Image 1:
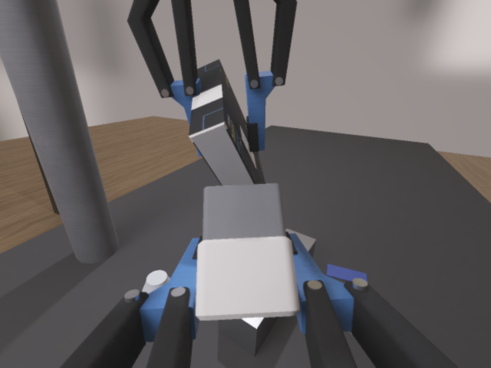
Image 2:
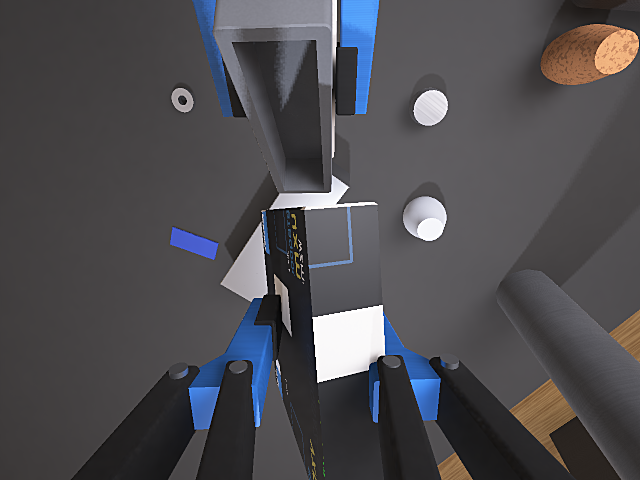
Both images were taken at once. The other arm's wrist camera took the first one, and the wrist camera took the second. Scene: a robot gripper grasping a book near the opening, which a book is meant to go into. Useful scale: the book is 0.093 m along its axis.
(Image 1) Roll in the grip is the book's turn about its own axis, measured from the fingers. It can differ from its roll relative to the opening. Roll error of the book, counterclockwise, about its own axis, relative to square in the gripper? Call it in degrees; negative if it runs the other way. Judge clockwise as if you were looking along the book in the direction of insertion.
-16
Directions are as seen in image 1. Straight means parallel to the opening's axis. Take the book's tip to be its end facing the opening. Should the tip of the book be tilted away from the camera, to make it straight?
Yes
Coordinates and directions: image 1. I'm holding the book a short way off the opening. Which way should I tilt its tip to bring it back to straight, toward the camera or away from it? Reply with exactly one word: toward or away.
away
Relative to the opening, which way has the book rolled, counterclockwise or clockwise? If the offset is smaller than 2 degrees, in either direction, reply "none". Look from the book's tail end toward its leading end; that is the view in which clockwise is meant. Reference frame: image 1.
Clockwise
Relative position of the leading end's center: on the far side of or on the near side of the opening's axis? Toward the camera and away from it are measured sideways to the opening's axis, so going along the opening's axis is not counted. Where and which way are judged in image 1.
Far side
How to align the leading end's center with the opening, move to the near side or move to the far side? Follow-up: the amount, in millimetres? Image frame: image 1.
7.2 mm to the near side
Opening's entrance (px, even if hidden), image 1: (243, 220)
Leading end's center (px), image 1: (239, 186)
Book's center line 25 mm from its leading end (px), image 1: (236, 161)
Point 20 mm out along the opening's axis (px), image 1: (242, 187)
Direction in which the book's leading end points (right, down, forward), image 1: [0.10, 0.70, -0.70]
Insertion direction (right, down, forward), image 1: [0.05, 0.91, -0.41]
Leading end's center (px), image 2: (299, 207)
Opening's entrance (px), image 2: (294, 143)
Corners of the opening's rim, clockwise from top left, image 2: (231, 42), (316, 39), (324, 190), (284, 190)
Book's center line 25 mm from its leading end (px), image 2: (304, 270)
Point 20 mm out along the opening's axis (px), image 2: (293, 191)
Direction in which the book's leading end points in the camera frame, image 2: [-0.07, -0.99, -0.11]
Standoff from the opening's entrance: 23.5 mm
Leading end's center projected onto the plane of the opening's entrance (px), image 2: (300, 152)
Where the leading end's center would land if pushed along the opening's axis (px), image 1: (241, 223)
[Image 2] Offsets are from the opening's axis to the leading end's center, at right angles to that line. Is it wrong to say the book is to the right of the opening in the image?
No
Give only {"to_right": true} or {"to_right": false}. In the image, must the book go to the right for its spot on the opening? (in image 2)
{"to_right": false}
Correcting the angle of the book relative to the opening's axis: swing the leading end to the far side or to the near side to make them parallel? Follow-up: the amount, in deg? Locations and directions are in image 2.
20 degrees to the far side
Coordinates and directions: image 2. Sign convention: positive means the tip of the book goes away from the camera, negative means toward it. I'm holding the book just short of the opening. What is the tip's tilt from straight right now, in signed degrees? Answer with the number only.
-20
